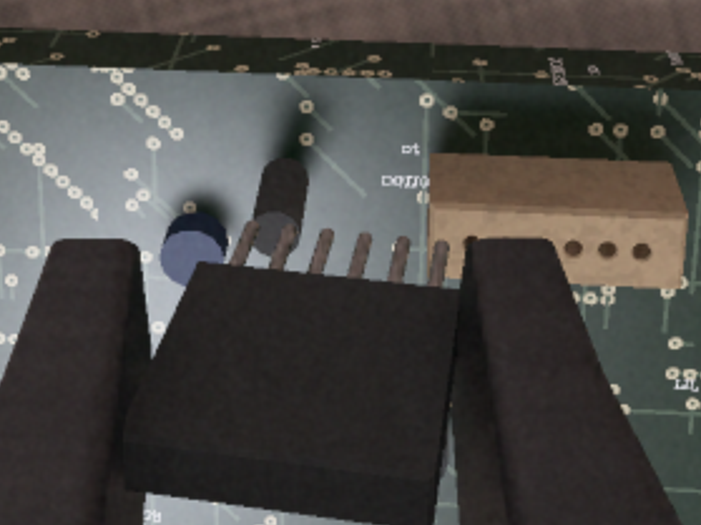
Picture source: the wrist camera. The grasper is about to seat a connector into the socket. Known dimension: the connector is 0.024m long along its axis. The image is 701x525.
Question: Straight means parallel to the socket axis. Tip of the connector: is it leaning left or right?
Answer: Right.

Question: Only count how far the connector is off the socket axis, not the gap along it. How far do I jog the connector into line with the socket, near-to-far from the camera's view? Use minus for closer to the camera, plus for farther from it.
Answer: +9 mm

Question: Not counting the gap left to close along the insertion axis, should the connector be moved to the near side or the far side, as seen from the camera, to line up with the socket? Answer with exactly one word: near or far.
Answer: far

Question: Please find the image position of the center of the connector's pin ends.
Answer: (346, 236)

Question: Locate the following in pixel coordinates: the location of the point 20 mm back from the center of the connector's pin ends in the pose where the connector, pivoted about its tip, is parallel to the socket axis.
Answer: (326, 439)

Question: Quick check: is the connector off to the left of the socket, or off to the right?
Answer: It's off to the left.

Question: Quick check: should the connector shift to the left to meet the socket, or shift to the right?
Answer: It should shift to the right.

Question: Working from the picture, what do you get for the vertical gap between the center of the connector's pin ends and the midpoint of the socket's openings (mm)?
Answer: 12 mm

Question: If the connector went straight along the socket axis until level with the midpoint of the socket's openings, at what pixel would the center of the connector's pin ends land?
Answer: (354, 147)

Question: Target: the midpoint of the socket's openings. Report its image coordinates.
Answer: (556, 248)

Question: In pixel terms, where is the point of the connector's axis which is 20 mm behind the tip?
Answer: (287, 434)
